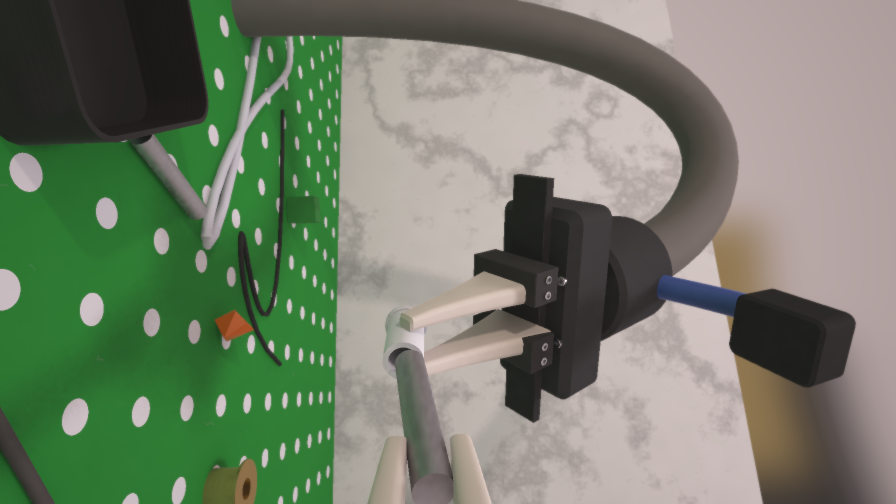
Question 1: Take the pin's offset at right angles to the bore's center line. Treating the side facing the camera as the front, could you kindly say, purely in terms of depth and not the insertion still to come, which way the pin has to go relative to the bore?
Toward the back
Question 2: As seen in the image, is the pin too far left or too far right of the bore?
Too far right
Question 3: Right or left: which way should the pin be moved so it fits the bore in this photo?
left
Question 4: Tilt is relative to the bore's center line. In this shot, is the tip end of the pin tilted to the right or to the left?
It's tilted to the left.
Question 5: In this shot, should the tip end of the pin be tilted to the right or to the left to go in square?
It should be tilted to the right.
